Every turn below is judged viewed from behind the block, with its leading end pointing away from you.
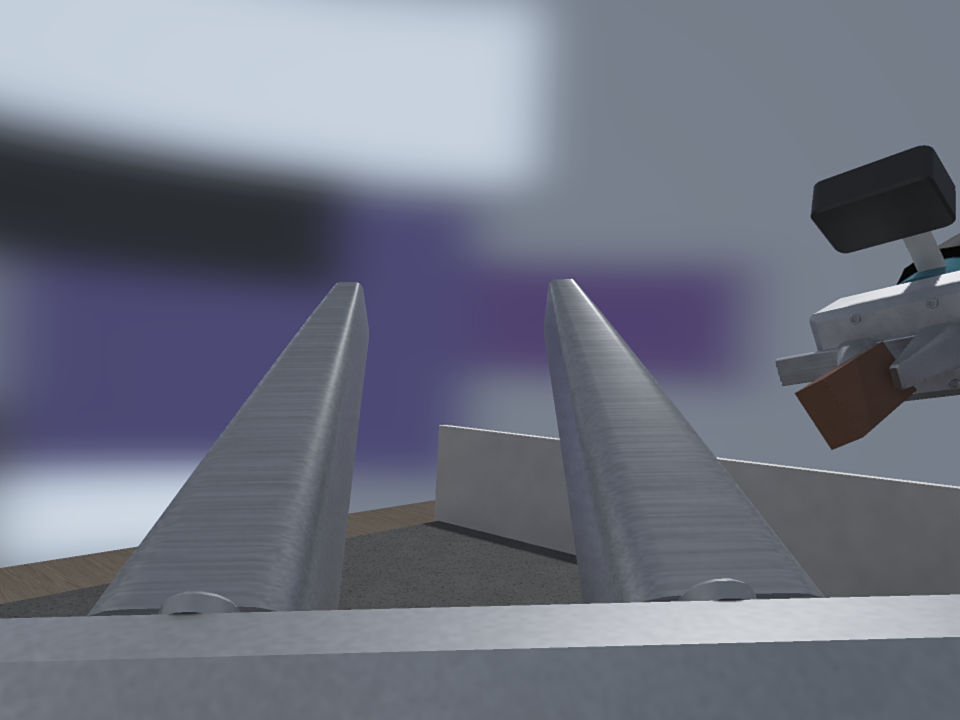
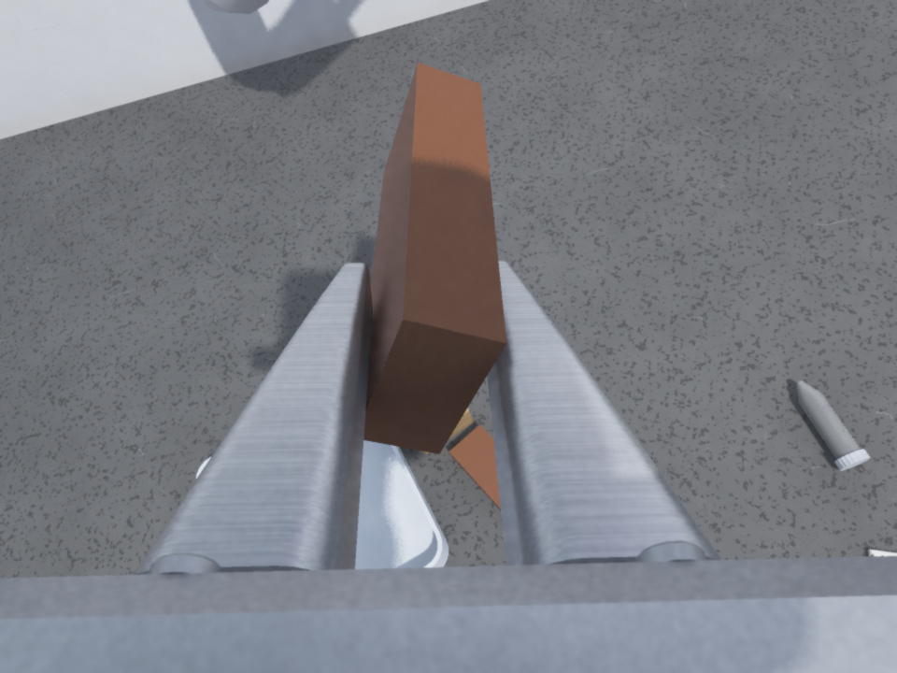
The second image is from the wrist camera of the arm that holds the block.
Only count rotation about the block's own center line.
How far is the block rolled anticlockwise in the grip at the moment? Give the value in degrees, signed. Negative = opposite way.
-18

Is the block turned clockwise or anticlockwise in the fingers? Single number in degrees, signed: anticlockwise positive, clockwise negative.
-18
